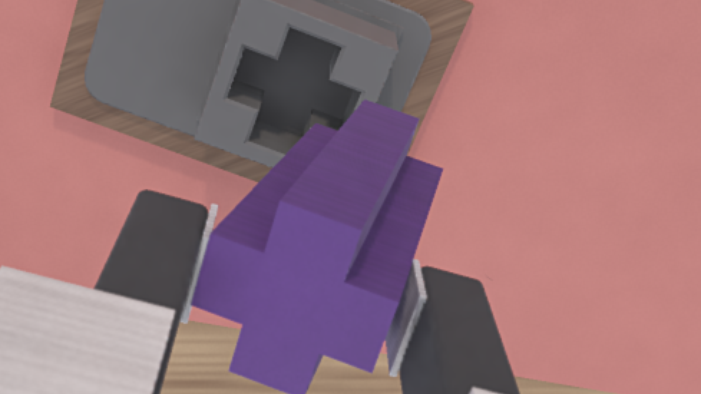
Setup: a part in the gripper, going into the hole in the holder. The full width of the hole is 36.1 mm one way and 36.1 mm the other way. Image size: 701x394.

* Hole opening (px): (293, 96)
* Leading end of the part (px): (370, 171)
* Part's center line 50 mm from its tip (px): (334, 233)
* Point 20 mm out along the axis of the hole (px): (290, 116)
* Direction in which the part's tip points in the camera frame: [0.20, -0.36, 0.91]
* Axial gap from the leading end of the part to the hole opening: 37.8 mm
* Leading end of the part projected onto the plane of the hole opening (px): (367, 127)

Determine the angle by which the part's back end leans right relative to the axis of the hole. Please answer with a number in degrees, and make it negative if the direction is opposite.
-11

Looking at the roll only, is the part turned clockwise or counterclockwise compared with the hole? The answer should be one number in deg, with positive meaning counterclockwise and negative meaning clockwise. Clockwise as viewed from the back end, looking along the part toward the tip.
4

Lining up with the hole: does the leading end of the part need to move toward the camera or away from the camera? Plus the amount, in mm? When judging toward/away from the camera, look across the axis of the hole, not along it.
Toward, 8.4 mm

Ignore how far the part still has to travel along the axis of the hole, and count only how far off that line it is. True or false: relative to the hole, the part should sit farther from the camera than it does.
False

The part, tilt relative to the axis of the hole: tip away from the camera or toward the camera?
Away

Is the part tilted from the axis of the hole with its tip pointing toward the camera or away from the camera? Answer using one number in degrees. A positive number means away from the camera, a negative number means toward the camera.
4
